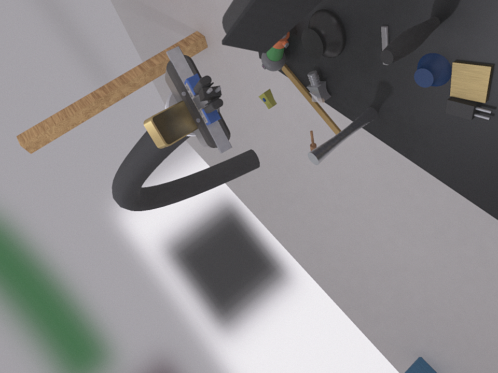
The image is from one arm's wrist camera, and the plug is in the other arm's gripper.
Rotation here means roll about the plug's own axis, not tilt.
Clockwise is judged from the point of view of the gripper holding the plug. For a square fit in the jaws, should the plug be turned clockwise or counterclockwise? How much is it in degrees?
18° clockwise
